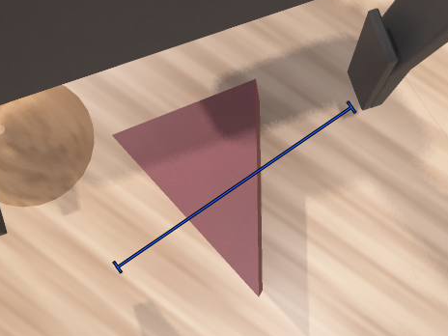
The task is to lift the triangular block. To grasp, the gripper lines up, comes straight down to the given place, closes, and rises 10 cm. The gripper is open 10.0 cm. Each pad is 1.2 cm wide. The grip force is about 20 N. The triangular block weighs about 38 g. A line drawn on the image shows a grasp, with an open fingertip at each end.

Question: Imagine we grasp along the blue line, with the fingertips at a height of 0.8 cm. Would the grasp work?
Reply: Yes
